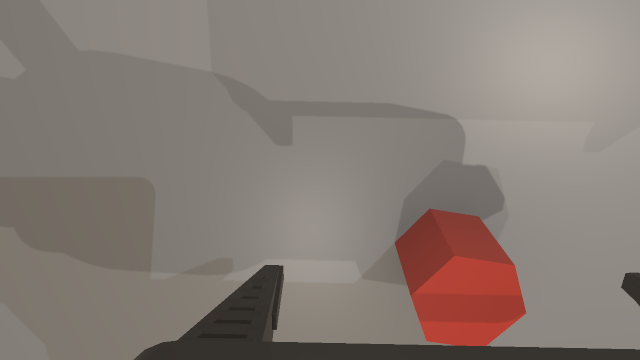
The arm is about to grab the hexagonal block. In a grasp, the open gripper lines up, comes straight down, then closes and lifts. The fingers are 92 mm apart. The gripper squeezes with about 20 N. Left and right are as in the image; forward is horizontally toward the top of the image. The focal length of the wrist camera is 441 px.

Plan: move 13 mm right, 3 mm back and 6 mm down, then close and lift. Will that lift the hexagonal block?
No.
